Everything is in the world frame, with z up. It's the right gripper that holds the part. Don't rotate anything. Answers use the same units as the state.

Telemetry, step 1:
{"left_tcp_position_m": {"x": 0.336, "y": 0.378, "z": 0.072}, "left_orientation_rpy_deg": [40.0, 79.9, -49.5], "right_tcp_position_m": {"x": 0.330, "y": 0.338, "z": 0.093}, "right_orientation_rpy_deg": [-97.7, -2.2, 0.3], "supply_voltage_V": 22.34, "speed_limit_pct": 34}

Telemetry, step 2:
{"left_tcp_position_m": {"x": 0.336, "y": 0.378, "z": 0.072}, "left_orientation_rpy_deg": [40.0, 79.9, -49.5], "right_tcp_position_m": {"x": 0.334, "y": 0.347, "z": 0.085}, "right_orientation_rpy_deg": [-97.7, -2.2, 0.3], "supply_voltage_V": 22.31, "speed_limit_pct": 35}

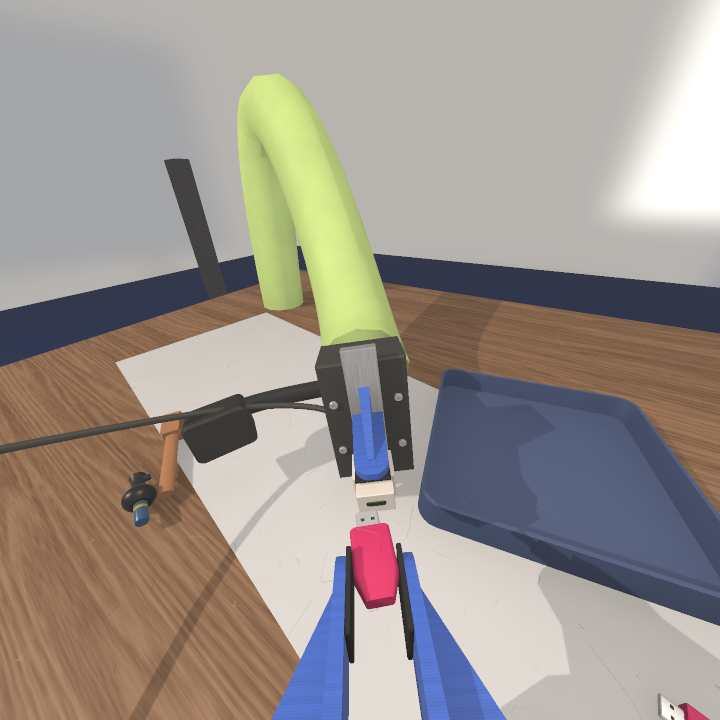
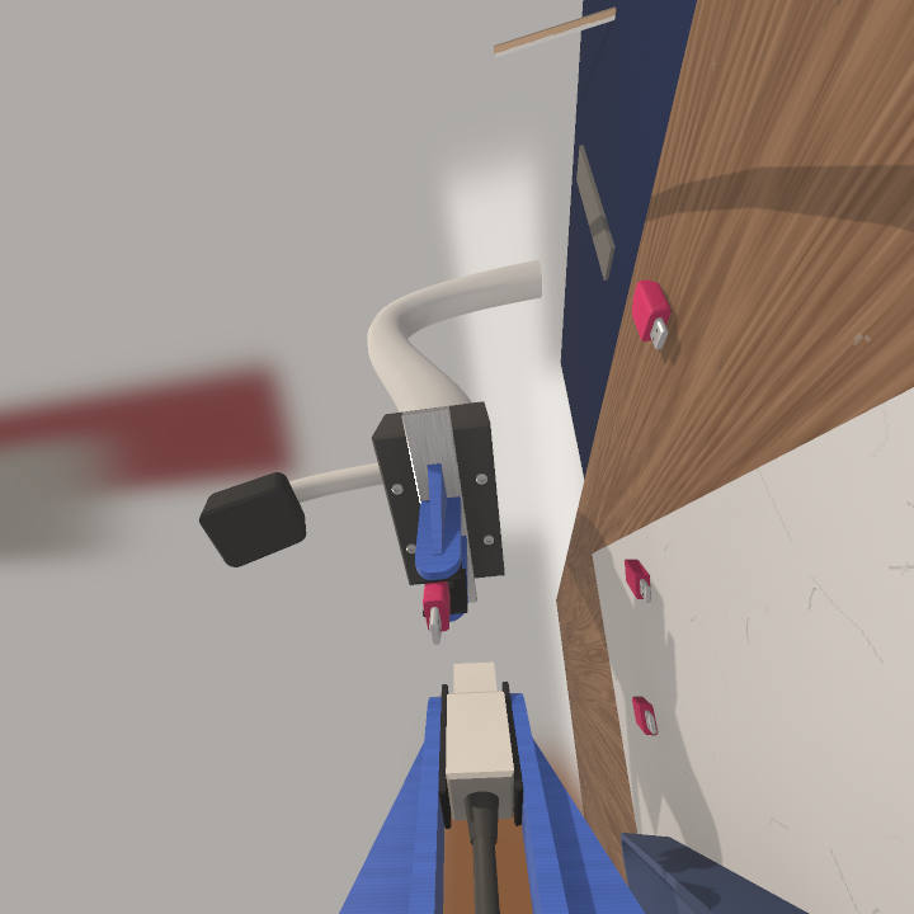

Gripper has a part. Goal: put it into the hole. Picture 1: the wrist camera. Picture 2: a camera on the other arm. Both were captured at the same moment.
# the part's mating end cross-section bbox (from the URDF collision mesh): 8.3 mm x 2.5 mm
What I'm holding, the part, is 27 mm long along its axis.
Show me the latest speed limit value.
35%

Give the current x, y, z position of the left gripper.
{"x": 0.336, "y": 0.378, "z": 0.072}

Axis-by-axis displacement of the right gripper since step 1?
{"x": 0.004, "y": 0.009, "z": -0.008}
